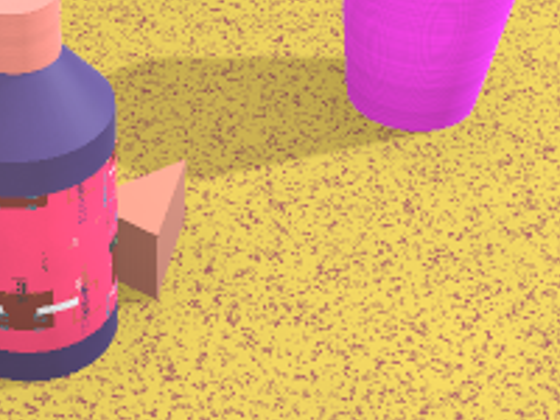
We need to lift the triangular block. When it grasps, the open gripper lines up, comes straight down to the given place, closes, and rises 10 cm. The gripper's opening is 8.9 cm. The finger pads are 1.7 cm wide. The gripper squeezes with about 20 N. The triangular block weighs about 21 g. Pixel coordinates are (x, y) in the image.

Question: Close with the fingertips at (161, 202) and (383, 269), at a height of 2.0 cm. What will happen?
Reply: A finger hits the triangular block on the way in.
